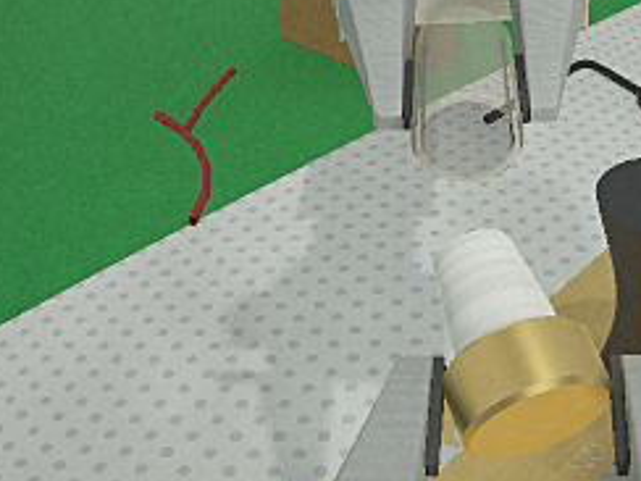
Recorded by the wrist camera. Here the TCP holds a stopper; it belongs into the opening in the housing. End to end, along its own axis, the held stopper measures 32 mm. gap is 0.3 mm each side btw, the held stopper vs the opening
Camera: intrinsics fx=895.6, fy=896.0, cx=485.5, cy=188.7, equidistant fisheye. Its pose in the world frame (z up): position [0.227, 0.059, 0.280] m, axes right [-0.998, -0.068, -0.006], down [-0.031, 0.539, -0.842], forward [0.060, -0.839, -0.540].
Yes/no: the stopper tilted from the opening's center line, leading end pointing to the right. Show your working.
Leading end at (472, 256)
30 mm back along its center line: (535, 410)
If it were straight, that would be at (478, 400)
The difference has a component of 57.4 px to the right
At about 6.74 px/mm, that's 57.4 / 6.74 = 8.5 mm
Its tail end leans asin(8.5 / 30) = 16° that way, so its leading end points to the left
Answer: No
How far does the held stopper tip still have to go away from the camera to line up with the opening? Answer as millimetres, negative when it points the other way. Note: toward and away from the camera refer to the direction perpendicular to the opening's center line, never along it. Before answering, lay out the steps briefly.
Leading end at (472, 256), opening at (467, 140)
Gap along the axis ≈ 29.7 mm
Pushed straight in, it lands at (467, 148)
Its miss has a component of 8.0 px further from the camera
Scale that way ≈ 4.12 px/mm
Offset = 8.0 / 4.12 = 1.9 mm
Answer: -1.9
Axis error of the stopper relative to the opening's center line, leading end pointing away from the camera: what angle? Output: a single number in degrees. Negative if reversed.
-11
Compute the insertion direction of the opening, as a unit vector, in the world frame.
[0.11, -0.99, 0.13]
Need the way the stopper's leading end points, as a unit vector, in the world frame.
[0.38, -0.87, 0.31]
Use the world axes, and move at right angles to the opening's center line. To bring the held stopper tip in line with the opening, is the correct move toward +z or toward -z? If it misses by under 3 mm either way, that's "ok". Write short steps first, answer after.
Move to the right ≈ 0.0 mm, along [-0.99, -0.11, 0.02]
Move further from the camera ≈ -1.9 mm, along [-0.01, -0.13, -0.99]
z: 0.0 × 0.02 + -1.9 × -0.99 = 1.9 mm
Answer: ok
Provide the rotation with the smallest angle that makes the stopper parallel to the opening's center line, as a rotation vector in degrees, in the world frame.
[11, -1, -17]
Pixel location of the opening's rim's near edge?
(465, 101)
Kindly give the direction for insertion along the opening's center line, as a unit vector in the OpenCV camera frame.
[-0.04, -0.65, 0.76]
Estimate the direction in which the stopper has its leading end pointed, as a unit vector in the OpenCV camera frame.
[-0.33, -0.74, 0.59]
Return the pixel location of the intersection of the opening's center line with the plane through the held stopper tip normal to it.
(472, 247)
